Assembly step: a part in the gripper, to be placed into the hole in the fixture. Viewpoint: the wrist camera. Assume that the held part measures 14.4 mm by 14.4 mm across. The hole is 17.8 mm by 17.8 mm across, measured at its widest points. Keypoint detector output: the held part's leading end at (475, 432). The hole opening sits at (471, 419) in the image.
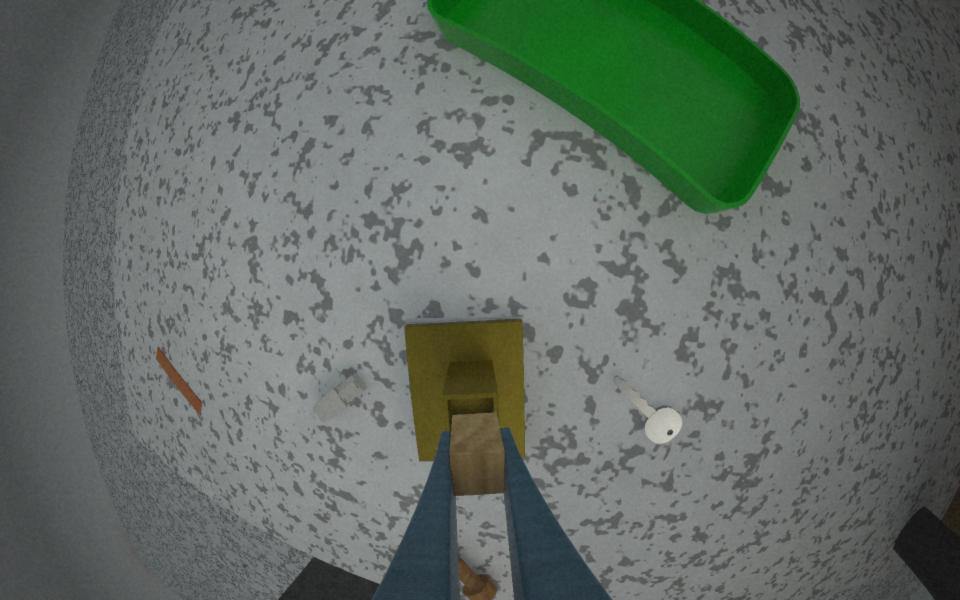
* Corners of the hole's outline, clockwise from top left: (447, 399), (493, 397), (495, 437), (450, 439)
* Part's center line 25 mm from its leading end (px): (478, 473)
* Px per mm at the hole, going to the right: 2.6
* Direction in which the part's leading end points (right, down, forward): [-0.04, -0.11, 0.99]
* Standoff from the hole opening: 20.6 mm
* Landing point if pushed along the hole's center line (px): (475, 408)
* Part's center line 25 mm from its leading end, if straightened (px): (476, 473)
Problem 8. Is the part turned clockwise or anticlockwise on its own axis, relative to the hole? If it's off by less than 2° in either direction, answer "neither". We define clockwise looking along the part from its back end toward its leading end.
neither
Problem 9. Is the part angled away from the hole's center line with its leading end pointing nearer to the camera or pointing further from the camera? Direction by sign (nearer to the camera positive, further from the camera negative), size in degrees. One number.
0
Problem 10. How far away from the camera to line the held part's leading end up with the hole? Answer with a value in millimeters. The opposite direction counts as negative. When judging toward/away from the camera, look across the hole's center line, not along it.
4.7
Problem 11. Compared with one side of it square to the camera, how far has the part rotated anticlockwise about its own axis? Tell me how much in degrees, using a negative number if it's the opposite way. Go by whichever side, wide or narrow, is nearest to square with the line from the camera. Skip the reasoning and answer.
0
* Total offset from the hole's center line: 5.0 mm
